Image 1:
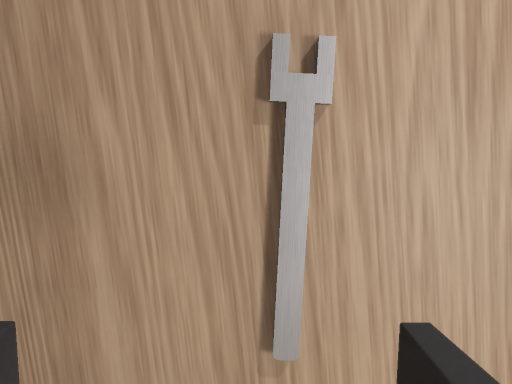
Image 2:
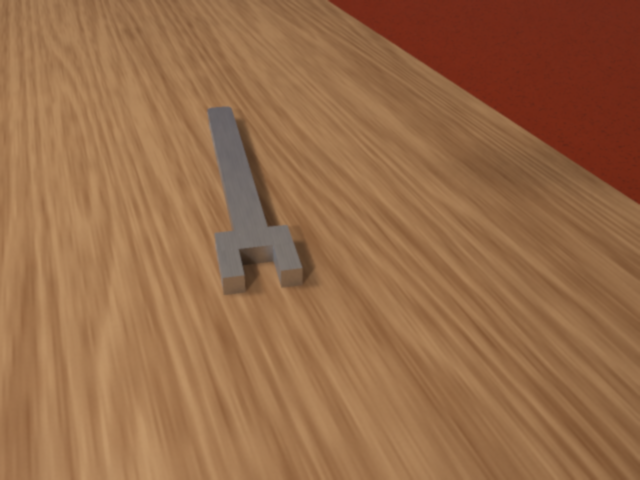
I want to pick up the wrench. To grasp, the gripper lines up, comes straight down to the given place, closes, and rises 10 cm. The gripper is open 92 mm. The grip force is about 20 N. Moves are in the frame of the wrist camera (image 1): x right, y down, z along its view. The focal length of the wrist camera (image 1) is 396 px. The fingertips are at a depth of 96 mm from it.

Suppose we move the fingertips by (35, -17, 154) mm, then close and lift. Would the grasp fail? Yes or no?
Yes
